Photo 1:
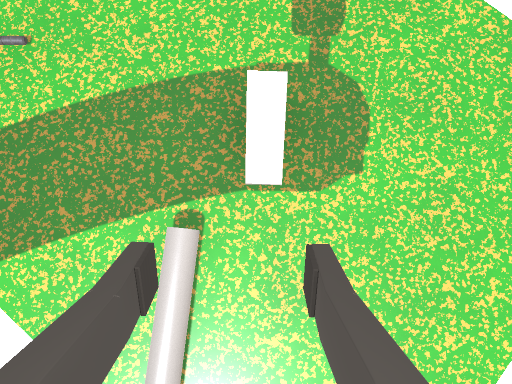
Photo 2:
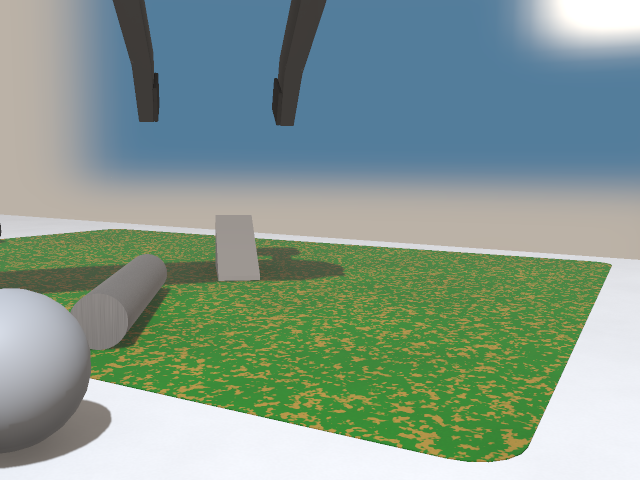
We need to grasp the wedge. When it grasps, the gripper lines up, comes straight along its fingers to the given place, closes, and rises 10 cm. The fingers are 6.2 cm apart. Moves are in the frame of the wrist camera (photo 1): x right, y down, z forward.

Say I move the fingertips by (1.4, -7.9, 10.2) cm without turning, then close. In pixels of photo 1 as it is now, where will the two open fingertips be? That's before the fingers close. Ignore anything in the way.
(218, 125) and (303, 126)

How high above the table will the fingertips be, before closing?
1.2 cm

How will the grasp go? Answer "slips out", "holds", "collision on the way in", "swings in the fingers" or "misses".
holds

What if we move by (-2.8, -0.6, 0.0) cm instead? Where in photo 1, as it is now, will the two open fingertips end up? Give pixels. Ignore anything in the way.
(89, 251) and (237, 253)
